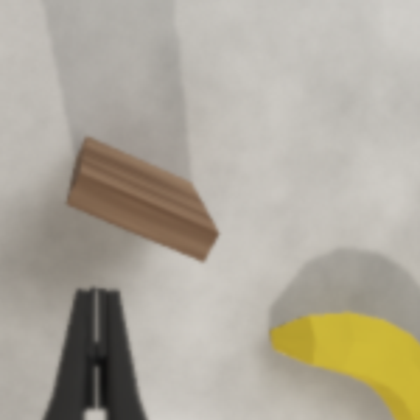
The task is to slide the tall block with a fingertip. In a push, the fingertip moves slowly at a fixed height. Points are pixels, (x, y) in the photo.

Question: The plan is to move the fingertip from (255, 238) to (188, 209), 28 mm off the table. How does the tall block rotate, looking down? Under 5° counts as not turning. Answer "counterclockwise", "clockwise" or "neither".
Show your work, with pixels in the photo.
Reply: In the photo, it goes mostly left.
The center of mass is at (138, 191). Projected to the push's height, it's at (137, 186).
The push's line passes through the center of mass.
Pushing left, through the center of mass, slides it with almost no turn.
Answer: neither
